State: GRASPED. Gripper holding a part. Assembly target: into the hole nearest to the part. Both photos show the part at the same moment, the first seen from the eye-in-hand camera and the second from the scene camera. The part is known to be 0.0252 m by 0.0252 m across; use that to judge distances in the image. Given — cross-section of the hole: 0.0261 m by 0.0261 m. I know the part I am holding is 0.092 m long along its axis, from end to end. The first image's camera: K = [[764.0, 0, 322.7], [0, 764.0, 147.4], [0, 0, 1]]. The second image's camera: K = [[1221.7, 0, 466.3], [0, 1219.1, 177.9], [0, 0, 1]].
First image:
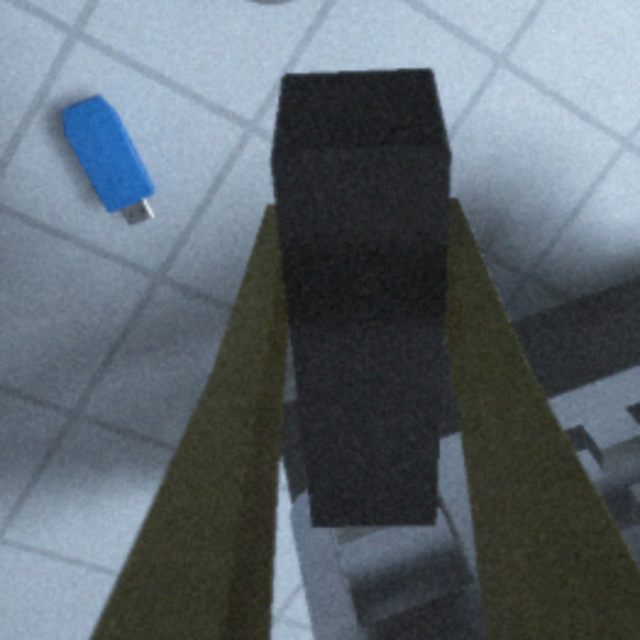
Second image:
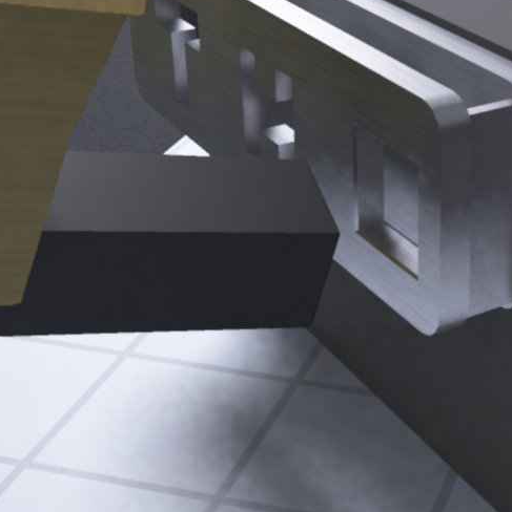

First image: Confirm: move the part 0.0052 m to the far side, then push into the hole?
No. That move goes the wrong way. Swing the part's rear end 9° left and 12° to the far side, pivoting on its leading end. Twist it 15° counterclockwise, as seen from its rear end. Move the part 0.0052 m to the near side. Then push it straight in.
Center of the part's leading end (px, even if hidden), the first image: (371, 473)
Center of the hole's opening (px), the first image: (398, 550)
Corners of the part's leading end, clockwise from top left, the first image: (319, 428), (421, 426), (431, 524), (316, 525)
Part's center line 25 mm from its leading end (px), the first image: (369, 397)
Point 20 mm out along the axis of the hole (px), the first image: (377, 484)
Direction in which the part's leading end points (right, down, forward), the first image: [0.06, 0.84, 0.54]
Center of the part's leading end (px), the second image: (310, 242)
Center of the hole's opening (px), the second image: (384, 200)
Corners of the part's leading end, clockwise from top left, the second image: (308, 165), (340, 233), (313, 321), (284, 250)
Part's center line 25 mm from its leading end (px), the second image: (193, 242)
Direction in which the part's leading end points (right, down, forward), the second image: [0.88, 0.03, 0.47]
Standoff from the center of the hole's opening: 0.0183 m
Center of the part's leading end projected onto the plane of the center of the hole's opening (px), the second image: (385, 222)
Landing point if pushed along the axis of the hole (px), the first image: (390, 531)
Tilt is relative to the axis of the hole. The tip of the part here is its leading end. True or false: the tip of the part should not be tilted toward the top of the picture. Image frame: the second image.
False
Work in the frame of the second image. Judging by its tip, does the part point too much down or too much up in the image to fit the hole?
down
